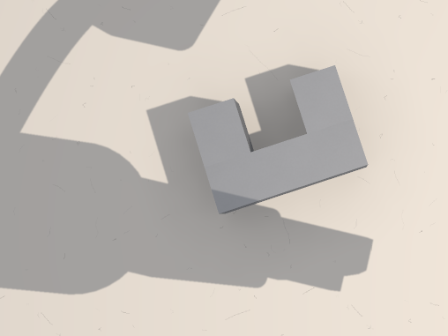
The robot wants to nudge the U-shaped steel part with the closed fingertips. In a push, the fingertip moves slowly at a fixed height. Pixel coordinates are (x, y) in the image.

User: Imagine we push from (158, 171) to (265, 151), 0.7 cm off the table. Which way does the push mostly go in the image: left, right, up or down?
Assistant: right

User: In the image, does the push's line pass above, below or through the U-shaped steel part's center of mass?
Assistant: Through it

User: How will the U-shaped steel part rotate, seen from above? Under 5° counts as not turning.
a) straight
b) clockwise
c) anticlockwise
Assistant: a
